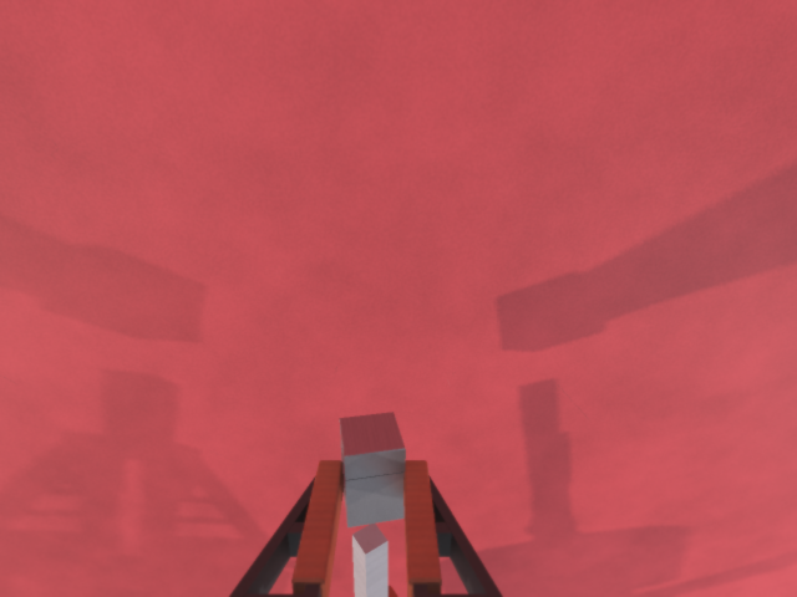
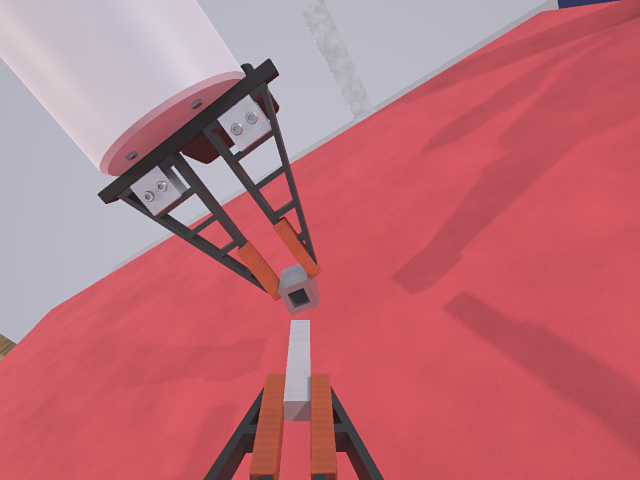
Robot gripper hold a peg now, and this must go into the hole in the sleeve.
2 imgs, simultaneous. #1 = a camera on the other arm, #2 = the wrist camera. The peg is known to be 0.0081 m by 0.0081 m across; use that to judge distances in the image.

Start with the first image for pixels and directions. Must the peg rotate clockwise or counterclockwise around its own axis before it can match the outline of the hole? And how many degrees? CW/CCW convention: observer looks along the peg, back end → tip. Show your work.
Across its tip, its midline runs from (358, 544) to (380, 531)
Matched to the hole, that would run from (357, 539) to (382, 535)
So it's rolled about 23° clockwise
Answer: 23° counterclockwise

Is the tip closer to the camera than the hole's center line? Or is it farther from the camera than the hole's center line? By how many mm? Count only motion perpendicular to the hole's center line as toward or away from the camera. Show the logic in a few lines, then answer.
The first image: tip at (370, 537), hole at (371, 500)
The second image: tip at (300, 327), hole at (298, 298)
Let g be the gap along the axis, d the offset away from the first image's camera, and s the offset to the right in the first image
s ≈ -0.7 mm
In the first image it looks 10.6 mm out along the axis: 0.67 g - 0.74 d = 10.6
In the second image it looks 12.8 mm out along the axis: 0.49 g + 0.72 d - 0.49 s = 12.8
Solving: g = 19.9 mm, d = 3.7 mm
Answer: 3.7 mm farther

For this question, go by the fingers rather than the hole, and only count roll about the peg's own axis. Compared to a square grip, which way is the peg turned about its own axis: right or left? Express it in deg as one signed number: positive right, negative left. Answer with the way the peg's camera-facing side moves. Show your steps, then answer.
Across its tip, its midline runs from (358, 544) to (380, 531)
Square in the fingers, that would run from (358, 544) to (380, 531)
So it's rolled about 0°
Answer: 0

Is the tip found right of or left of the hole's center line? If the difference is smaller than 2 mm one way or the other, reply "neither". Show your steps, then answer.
Tip at (370, 537), hole at (371, 500)
Gap along the axis ≈ 19.9 mm
Pushed straight in, it lands at (369, 489)
Its miss has a component of 2.4 px left
Scale that way ≈ 3.46 px/mm
Offset = 2.4 / 3.46 = 0.7 mm
Answer: neither
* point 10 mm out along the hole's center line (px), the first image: (372, 525)
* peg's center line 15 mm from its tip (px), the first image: (370, 570)
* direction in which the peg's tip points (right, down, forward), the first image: [0.01, -0.93, -0.37]
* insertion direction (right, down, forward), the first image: [0.01, -0.92, -0.38]
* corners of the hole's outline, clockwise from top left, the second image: (287, 294), (303, 287), (310, 302), (294, 308)
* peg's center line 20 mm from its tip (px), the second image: (299, 358)
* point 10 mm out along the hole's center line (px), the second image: (298, 309)
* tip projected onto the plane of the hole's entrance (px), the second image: (301, 304)

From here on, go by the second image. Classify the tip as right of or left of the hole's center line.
right

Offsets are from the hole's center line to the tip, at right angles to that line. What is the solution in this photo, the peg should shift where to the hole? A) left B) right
A
